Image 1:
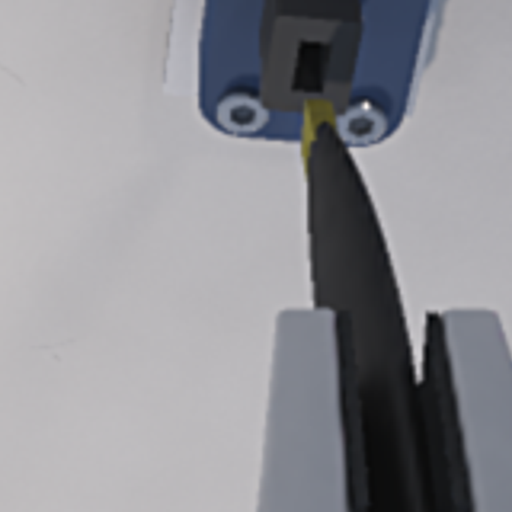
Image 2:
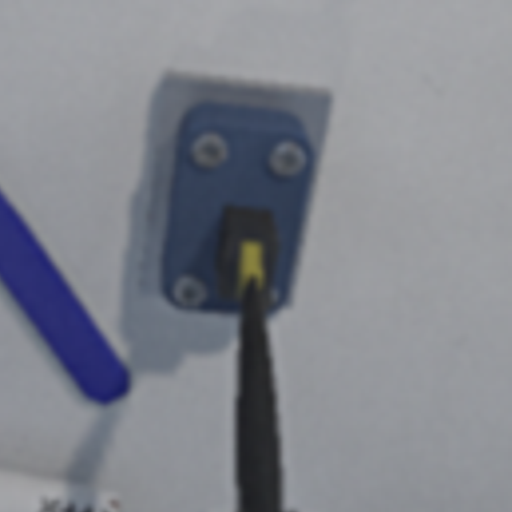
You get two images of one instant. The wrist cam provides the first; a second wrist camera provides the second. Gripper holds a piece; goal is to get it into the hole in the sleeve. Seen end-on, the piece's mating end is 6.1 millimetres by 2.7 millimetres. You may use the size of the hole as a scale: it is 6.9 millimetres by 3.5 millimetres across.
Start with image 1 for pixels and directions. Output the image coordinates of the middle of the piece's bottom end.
[315, 124]

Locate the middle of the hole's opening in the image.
[311, 67]

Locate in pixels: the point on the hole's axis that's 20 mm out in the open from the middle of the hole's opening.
[319, 194]

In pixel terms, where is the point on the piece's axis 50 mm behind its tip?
[368, 371]

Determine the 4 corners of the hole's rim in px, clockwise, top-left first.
[299, 40], [332, 43], [322, 93], [290, 90]

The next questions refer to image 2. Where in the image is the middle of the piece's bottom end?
[249, 255]

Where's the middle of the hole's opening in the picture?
[248, 270]

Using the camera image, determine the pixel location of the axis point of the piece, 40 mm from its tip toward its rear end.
[257, 451]

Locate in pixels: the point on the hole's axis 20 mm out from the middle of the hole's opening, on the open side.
[258, 327]

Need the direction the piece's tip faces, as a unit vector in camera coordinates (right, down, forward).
[0.02, -0.68, 0.73]

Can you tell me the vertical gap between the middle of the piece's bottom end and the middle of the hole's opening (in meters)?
0.004 m

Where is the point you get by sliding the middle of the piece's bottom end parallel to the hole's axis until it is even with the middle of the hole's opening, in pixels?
[247, 245]

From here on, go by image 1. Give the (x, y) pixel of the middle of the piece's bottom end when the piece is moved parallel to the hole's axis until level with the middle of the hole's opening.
[314, 102]

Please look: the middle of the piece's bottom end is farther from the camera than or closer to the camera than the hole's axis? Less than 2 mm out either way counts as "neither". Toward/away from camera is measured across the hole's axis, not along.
farther

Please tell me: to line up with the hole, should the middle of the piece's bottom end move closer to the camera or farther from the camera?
closer

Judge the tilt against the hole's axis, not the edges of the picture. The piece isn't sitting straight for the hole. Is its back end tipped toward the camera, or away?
Toward

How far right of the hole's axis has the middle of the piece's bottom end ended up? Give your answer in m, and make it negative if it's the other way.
0.000
